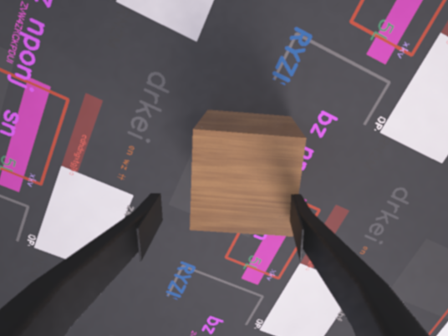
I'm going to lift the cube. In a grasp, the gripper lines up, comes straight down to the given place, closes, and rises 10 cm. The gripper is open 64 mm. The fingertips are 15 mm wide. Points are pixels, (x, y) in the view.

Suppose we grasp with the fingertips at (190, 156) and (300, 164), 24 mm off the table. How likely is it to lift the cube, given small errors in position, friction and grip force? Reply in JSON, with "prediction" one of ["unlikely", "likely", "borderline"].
{"prediction": "likely"}
